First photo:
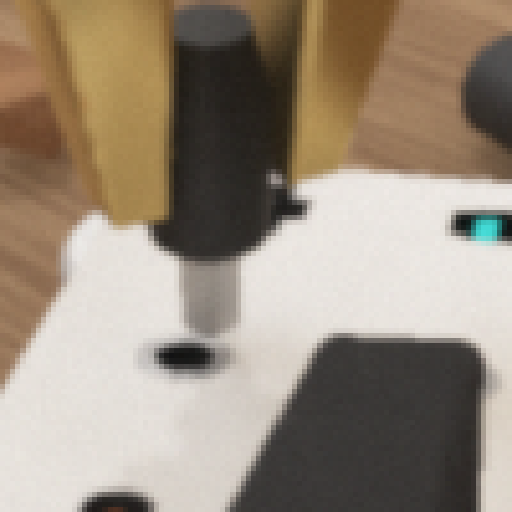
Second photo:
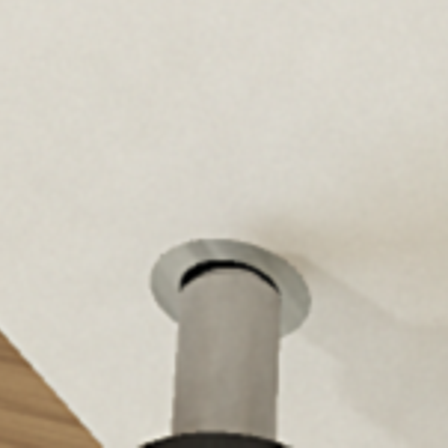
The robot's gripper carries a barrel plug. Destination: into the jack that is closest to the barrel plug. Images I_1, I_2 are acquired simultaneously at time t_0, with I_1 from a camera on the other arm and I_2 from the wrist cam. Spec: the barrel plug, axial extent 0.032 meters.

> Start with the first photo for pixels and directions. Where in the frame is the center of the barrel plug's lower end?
(210, 324)

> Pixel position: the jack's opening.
(184, 356)

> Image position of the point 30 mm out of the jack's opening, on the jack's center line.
(180, 47)

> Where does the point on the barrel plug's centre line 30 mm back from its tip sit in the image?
(208, 40)

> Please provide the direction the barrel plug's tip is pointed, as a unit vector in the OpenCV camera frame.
[-0.11, 0.75, 0.65]

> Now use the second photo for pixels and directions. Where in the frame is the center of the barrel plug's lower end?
(230, 286)

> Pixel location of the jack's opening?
(230, 292)

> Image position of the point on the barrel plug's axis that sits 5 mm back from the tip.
(226, 373)

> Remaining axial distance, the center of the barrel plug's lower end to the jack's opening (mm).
2 mm

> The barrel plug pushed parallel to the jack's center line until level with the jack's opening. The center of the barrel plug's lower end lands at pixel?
(236, 255)

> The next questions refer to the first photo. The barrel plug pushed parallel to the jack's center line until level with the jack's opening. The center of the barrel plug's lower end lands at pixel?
(211, 344)

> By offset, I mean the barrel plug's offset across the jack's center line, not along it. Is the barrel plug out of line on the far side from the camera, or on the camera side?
On the far side from the camera, 2 mm.

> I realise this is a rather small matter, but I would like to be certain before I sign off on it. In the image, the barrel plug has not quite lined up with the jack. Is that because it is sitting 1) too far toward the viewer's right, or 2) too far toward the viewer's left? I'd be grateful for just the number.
1

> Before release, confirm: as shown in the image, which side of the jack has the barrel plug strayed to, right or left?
Right

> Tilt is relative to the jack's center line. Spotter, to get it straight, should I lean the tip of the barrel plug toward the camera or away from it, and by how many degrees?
Toward the camera, 9.7°

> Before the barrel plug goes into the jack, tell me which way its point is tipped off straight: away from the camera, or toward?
Away
